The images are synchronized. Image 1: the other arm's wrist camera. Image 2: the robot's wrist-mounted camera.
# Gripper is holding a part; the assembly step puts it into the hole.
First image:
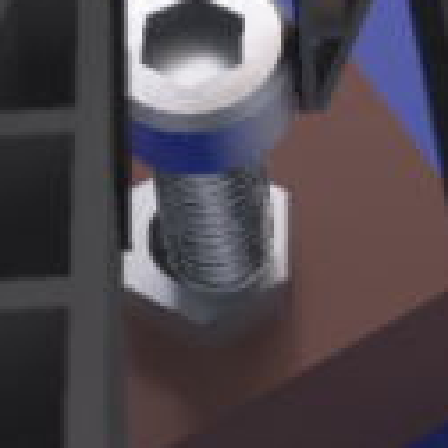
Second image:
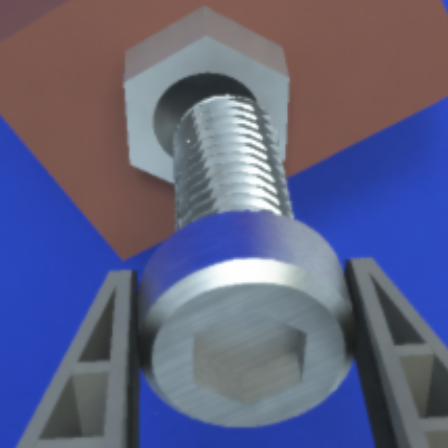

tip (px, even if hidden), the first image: (220, 246)
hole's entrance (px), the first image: (203, 235)
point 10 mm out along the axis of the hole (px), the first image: (198, 208)
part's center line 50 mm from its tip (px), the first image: (198, 83)
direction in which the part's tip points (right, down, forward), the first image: [0.07, 0.65, 0.75]
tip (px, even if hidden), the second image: (225, 140)
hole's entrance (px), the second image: (207, 122)
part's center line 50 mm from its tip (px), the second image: (243, 307)
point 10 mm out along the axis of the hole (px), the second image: (209, 151)
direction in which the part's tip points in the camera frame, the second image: [-0.05, -0.63, 0.77]
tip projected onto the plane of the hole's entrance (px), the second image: (224, 135)
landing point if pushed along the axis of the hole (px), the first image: (220, 250)

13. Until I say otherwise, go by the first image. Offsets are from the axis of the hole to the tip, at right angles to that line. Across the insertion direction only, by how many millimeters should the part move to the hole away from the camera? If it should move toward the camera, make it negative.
+3 mm

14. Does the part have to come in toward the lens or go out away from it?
out

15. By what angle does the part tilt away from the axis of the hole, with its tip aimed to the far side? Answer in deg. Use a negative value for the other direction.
-3

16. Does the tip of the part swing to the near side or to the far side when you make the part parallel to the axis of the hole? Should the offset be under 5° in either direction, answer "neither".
neither
